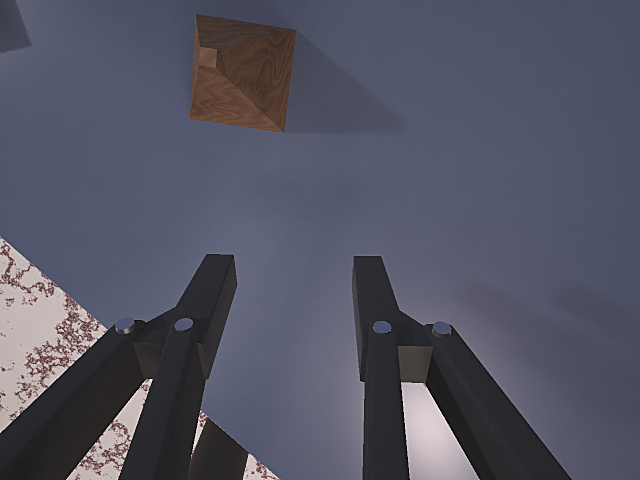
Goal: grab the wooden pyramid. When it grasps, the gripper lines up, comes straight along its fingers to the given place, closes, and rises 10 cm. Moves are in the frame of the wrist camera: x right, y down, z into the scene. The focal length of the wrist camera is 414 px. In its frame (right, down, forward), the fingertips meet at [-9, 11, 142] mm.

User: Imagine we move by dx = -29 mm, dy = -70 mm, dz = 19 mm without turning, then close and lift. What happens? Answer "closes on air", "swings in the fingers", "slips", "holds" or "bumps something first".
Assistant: holds

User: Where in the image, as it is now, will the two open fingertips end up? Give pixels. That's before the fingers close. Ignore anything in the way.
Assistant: [172, 87] and [275, 88]
